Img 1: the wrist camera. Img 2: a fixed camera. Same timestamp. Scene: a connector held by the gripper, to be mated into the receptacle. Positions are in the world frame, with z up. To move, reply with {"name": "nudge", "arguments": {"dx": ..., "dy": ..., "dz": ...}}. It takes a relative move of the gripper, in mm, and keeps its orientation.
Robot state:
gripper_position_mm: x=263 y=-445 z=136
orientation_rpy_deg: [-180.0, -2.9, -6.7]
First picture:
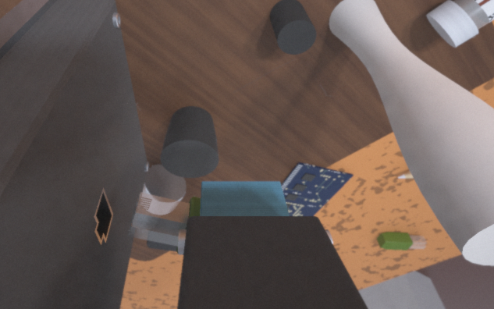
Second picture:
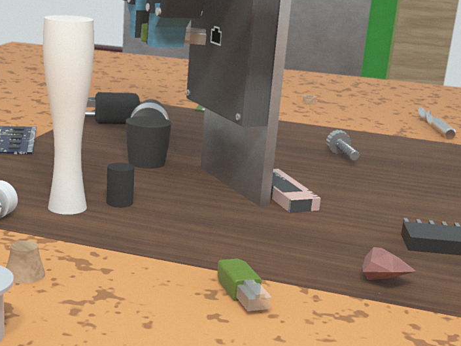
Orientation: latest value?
[-180.0, -2.9, -6.7]
